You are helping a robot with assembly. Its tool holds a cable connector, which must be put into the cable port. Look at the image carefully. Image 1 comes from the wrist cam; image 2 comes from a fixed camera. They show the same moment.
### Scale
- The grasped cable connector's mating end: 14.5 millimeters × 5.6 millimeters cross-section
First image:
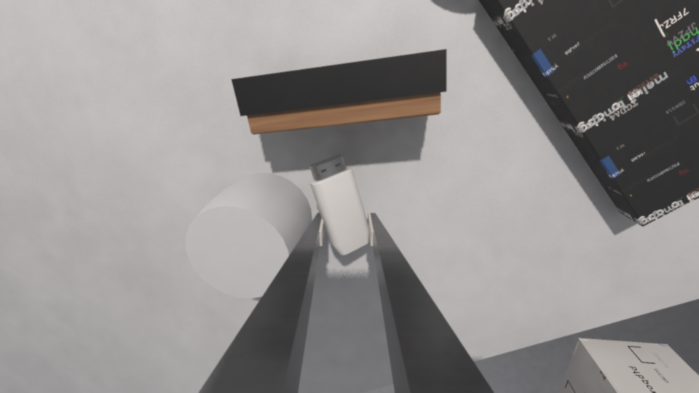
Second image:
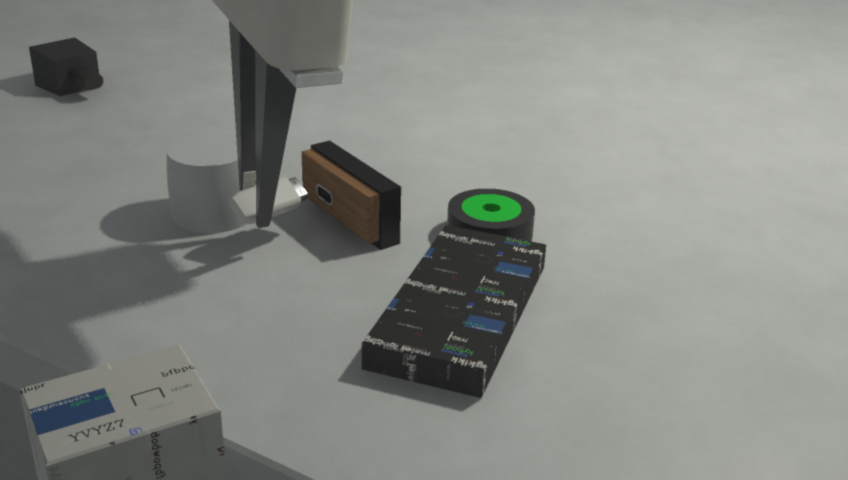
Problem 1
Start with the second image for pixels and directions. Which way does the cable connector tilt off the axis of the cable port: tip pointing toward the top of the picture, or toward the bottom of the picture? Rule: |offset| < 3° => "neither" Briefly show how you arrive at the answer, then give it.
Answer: Tip at (300, 188)
30 mm back along its center line: (255, 204)
If it were straight, that would be at (250, 202)
The difference has a component of 3.7 px toward the bottom of the picture
At about 1.91 px/mm, that's 3.7 / 1.91 = 1.9 mm
Its rear end leans asin(1.9 / 30) = 4° that way, so its tip points toward the top of the picture
Answer: up

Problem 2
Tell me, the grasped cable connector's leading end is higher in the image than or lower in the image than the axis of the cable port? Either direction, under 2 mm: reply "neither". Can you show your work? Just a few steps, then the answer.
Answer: Tip at (300, 188), cable port at (324, 194)
Gap along the axis ≈ 14.7 mm
Pushed straight in, it lands at (323, 182)
Its miss has a component of 12.2 px toward the top of the picture
Scale that way ≈ 1.82 px/mm
Offset = 12.2 / 1.82 = 6.7 mm
Answer: higher

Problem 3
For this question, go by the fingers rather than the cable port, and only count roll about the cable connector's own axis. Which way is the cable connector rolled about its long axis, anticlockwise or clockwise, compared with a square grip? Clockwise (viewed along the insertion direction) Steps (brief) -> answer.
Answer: Across its tip, its midline runs from (293, 178) to (307, 198)
Square in the fingers, that would run from (292, 182) to (308, 194)
So it's rolled about 26° clockwise
Answer: clockwise

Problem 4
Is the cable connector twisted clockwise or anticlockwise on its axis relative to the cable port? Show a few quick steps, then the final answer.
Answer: Across its tip, its midline runs from (293, 178) to (307, 198)
Matched to the cable port, that would run from (291, 184) to (308, 192)
So it's rolled about 33° clockwise
Answer: clockwise

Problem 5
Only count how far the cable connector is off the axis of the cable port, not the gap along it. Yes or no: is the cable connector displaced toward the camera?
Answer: Yes

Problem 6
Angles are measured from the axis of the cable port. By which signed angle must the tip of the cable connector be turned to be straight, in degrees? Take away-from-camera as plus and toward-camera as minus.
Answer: -8°

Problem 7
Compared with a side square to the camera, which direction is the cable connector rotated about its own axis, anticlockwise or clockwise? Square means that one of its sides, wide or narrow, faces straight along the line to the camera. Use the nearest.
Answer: anticlockwise
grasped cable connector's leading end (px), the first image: (326, 160)
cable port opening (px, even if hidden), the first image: (325, 120)
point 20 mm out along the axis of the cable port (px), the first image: (331, 167)
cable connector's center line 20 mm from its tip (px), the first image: (340, 204)
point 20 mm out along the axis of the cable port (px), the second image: (292, 203)
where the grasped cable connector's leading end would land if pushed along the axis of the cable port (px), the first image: (320, 123)

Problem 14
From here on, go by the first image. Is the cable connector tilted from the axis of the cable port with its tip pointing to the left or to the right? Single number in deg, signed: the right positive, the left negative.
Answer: -9

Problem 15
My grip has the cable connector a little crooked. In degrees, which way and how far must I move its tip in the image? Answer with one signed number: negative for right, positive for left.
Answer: -9°

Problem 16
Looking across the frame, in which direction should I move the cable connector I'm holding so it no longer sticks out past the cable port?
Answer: To the right.
